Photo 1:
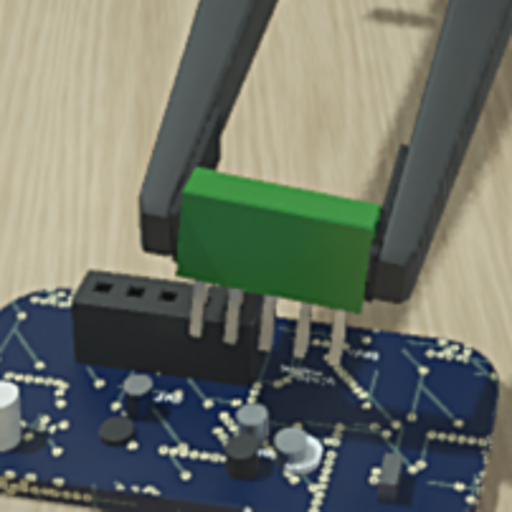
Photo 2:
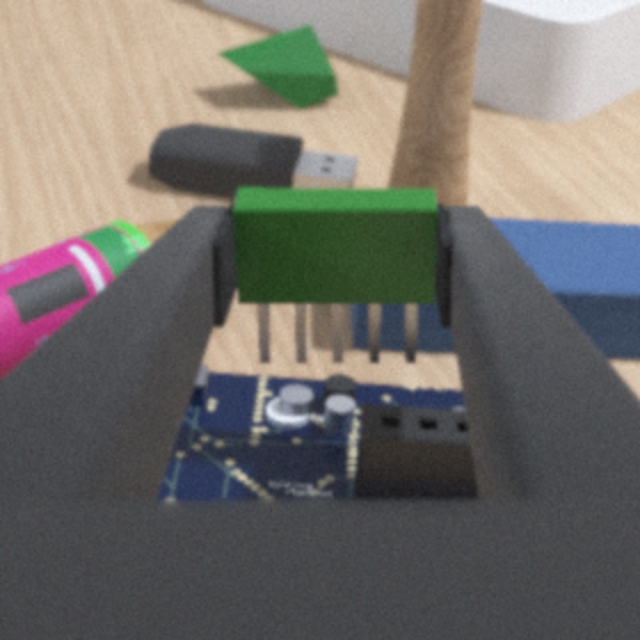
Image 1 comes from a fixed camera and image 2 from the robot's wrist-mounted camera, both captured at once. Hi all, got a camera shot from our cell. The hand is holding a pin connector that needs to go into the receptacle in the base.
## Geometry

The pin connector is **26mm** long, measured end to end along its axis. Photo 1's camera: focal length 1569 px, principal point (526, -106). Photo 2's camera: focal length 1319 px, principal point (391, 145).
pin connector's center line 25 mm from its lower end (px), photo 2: (336, 203)
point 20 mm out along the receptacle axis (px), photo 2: (484, 297)

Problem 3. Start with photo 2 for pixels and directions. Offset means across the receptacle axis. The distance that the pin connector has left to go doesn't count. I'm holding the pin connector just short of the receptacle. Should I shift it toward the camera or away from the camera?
I should shift it toward the camera.

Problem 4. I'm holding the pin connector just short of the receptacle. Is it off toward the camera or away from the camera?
It's off away from the camera.
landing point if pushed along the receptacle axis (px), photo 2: (337, 372)
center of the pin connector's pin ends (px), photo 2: (338, 360)

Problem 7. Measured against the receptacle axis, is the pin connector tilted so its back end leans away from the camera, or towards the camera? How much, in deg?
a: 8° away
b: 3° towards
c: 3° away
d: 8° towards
b

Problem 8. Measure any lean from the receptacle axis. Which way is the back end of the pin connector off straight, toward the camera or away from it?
Toward the camera, by 3°.
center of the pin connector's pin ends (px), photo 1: (265, 346)
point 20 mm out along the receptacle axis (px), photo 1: (165, 185)
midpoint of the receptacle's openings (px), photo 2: (465, 425)
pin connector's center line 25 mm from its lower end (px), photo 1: (282, 202)
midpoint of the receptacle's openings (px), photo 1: (169, 295)
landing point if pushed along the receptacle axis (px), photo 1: (265, 357)

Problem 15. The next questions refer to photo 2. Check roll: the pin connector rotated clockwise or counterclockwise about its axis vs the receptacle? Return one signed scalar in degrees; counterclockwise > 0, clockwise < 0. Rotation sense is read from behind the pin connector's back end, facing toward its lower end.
0

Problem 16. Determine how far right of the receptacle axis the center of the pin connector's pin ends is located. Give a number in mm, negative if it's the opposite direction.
-18.4

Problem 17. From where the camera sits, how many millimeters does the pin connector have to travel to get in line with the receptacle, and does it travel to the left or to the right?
18.4 mm, to the right

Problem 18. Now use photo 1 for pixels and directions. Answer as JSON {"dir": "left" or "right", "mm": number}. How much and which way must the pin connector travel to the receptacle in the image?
{"dir": "left", "mm": 13.8}
